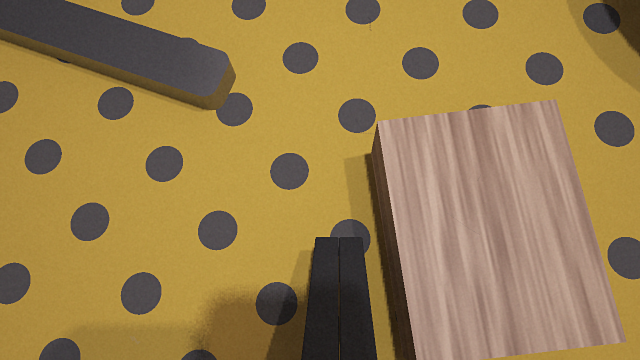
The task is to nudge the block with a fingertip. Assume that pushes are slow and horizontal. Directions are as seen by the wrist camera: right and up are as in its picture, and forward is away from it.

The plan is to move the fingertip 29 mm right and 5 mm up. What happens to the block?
It slides along with almost no turn.

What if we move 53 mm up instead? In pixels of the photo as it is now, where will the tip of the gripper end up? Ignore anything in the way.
[338, 94]

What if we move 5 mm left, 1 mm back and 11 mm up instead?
[325, 219]
